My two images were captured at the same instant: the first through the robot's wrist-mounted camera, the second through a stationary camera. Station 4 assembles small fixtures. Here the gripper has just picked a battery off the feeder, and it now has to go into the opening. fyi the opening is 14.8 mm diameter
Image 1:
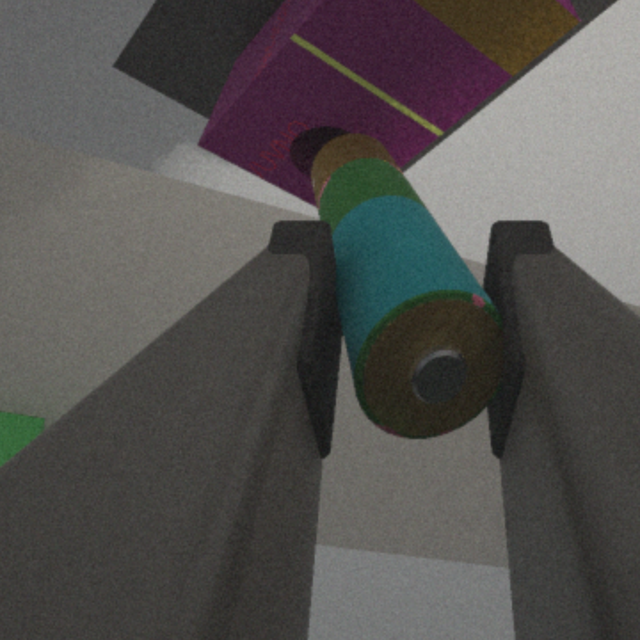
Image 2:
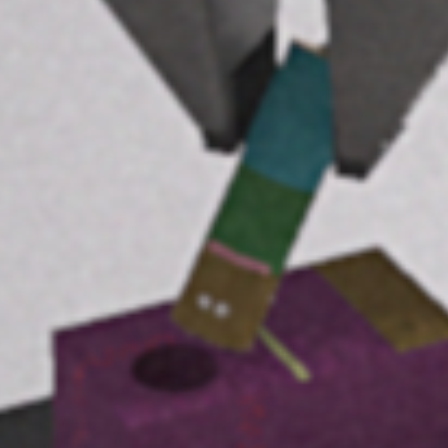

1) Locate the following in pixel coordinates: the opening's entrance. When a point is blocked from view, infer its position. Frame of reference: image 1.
[328, 155]
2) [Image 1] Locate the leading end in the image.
[352, 172]
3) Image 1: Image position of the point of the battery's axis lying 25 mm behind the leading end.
[380, 236]
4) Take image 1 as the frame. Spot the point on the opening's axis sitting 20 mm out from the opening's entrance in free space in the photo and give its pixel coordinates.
[313, 246]
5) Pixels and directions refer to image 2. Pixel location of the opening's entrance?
[174, 367]
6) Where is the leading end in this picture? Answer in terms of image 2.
[209, 332]
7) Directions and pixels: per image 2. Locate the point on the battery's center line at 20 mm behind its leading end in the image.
[257, 222]
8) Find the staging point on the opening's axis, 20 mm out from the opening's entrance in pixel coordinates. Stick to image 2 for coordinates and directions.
[172, 264]
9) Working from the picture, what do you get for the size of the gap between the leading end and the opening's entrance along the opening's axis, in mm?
6.6 mm
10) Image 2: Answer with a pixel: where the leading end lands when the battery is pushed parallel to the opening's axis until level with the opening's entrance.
[209, 366]
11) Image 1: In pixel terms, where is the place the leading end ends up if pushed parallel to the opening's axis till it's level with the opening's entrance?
[355, 145]
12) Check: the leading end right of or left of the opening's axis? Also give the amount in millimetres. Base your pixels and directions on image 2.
right, 5.8 mm
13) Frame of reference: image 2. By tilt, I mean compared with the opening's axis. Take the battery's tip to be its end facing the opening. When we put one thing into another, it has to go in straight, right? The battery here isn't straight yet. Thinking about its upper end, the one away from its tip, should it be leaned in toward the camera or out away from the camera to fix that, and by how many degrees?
In toward the camera, 19 degrees.
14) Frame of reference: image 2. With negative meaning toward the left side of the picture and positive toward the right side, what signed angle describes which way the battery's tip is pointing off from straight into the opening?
-24°
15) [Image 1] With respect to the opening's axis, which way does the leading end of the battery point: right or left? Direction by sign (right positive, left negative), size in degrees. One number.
-10
